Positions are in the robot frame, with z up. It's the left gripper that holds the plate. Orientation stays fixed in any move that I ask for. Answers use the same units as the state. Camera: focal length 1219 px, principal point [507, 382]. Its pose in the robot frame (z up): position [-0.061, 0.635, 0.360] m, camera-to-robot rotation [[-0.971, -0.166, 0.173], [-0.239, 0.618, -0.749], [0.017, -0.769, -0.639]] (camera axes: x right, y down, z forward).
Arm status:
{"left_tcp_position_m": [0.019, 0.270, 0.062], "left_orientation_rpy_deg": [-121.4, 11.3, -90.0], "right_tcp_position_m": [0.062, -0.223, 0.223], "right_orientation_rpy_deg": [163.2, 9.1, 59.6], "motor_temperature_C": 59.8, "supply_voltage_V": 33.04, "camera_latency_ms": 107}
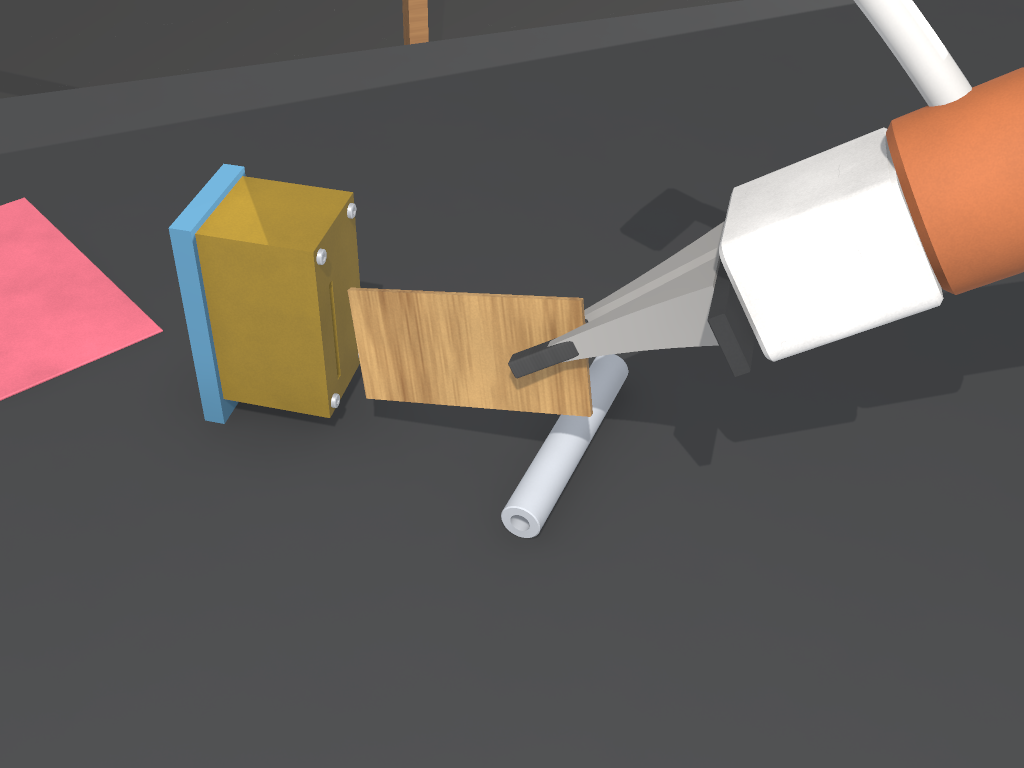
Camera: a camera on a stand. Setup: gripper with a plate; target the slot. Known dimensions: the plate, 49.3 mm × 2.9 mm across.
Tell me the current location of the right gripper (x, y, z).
[0.062, -0.223, 0.223]
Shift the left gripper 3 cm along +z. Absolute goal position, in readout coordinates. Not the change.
[0.019, 0.270, 0.092]
